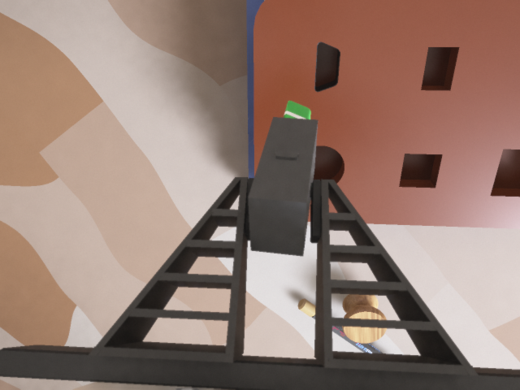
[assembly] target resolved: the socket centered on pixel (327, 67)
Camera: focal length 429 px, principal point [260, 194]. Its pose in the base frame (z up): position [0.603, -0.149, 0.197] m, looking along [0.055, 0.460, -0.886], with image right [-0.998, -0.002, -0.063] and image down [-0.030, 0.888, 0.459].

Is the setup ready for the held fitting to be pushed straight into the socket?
Not yet. Swing the held fitting's back end 6.3° to the right and 10.9° toward the top of the picture, pivoting on its tip. Shift the held fitting 10 mm to the right and 13 mm toward the top of the picture. Then slide it straight in.
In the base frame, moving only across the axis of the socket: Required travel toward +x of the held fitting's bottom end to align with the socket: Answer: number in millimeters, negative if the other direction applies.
-10
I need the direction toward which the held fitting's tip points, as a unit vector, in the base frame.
[-0.11, -0.19, -0.98]
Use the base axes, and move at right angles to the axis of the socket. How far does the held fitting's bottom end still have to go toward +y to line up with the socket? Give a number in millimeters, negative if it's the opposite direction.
-13
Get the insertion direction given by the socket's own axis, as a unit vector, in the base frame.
[0.00, 0.00, -1.00]
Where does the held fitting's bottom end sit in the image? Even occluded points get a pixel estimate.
[298, 123]
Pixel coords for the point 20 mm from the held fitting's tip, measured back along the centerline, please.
[291, 157]
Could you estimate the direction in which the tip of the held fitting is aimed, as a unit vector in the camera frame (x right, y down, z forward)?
[0.17, -0.61, 0.77]
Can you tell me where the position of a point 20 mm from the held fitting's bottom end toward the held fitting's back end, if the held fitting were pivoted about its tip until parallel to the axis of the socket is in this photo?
[299, 146]
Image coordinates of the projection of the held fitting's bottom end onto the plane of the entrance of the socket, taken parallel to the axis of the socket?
[297, 102]
